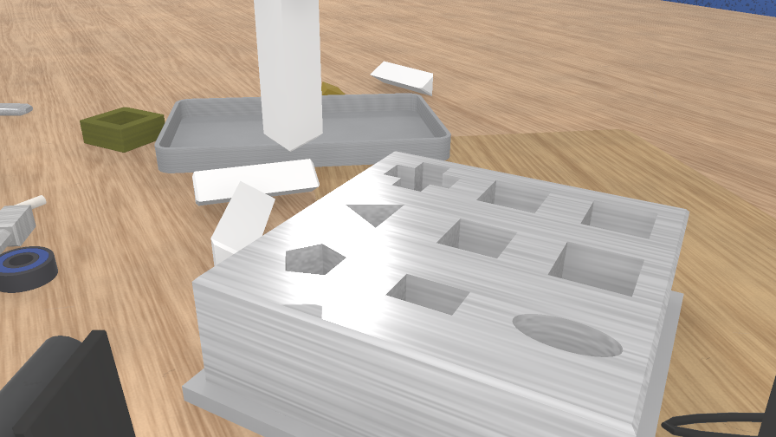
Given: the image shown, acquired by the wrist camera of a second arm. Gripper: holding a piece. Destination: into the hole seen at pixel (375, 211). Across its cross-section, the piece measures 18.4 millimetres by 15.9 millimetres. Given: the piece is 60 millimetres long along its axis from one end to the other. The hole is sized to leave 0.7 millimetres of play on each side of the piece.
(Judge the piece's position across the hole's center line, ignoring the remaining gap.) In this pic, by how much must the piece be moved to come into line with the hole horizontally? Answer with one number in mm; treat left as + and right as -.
-26.2 mm
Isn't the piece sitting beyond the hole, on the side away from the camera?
No
